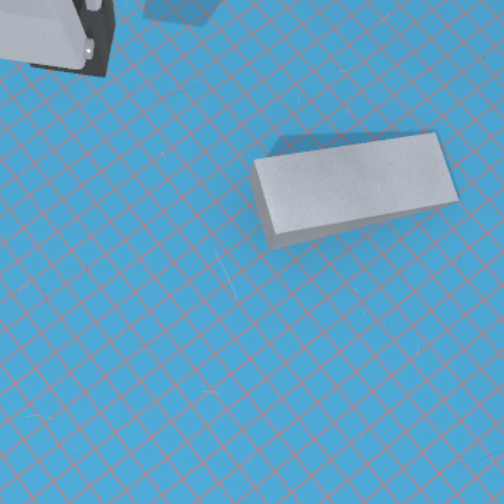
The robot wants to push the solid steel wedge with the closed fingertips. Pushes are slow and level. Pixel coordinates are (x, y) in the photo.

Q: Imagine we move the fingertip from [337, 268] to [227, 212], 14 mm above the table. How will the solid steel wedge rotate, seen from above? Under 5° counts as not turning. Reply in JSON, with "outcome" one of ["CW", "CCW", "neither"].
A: {"outcome": "CW"}
